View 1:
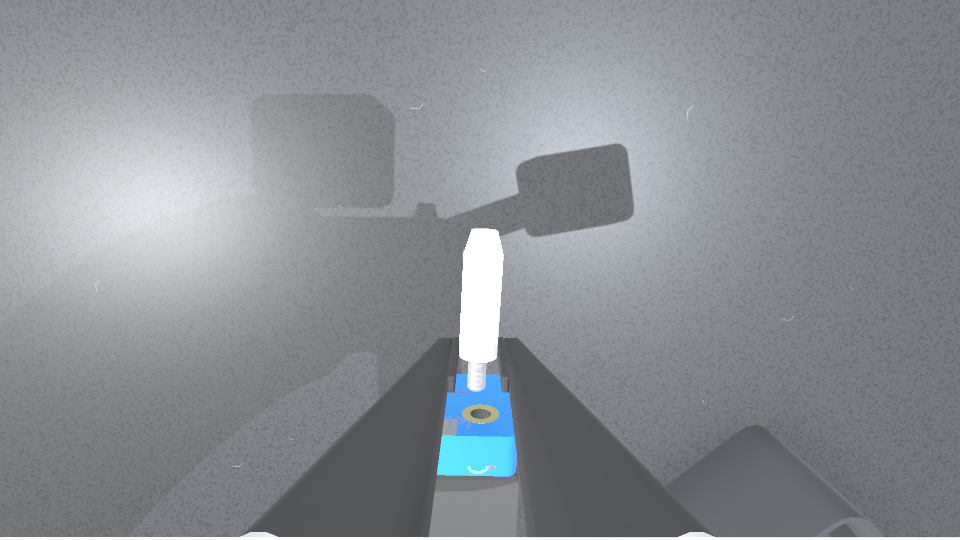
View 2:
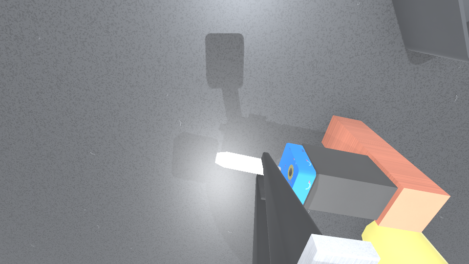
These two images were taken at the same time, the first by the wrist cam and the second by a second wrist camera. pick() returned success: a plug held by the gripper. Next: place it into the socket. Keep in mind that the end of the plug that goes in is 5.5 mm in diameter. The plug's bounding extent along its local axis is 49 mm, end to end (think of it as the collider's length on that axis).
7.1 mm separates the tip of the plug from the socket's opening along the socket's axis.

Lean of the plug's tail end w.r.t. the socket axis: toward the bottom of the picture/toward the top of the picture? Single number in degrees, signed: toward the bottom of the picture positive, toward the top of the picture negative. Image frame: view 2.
-1

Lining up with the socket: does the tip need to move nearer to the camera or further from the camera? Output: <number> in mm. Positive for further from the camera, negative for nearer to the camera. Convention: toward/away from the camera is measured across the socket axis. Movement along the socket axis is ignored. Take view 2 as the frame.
-3

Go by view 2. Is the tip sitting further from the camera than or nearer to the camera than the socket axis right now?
further

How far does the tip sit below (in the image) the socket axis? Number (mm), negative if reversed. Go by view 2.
0
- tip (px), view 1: [476, 389]
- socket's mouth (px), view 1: [480, 413]
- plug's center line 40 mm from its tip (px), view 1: [483, 260]
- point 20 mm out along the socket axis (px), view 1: [482, 351]
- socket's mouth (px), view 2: [290, 172]
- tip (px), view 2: [280, 170]
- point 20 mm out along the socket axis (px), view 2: [264, 167]
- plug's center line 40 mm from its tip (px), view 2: [228, 160]
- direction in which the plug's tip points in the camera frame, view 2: [0.97, 0.21, 0.11]
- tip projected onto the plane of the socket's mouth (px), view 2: [289, 172]
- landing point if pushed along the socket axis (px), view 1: [475, 410]

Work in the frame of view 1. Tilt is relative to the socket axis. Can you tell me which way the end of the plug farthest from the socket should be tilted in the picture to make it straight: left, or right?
Left

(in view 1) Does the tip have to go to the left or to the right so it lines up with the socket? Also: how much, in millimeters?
right, 2 mm
